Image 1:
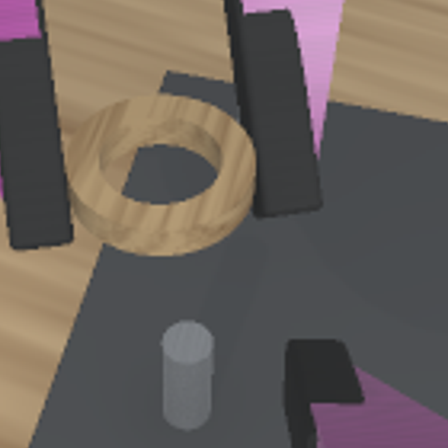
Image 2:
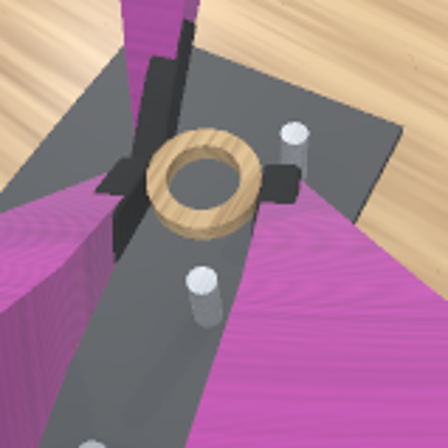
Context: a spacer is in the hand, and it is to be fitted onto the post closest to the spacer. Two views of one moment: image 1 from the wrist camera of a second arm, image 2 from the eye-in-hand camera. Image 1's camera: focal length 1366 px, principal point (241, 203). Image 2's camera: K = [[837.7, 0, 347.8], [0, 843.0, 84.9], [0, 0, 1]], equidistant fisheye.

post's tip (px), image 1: (187, 342)
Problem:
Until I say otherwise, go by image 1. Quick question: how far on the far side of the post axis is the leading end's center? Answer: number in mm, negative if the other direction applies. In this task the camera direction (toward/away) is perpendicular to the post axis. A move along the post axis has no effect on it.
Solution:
-1.5
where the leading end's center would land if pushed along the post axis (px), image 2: (218, 277)
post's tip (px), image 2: (201, 280)
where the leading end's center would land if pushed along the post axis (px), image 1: (163, 352)
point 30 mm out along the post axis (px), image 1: (189, 187)
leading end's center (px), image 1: (161, 187)
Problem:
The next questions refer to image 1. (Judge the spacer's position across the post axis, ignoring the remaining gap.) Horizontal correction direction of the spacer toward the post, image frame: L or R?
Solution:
R
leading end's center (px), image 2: (205, 189)
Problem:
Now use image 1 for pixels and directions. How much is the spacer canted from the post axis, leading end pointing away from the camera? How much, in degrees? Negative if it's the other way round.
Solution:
-3
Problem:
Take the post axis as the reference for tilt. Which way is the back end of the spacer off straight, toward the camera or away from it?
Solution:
Away from the camera, by 3°.
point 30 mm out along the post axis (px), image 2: (187, 199)
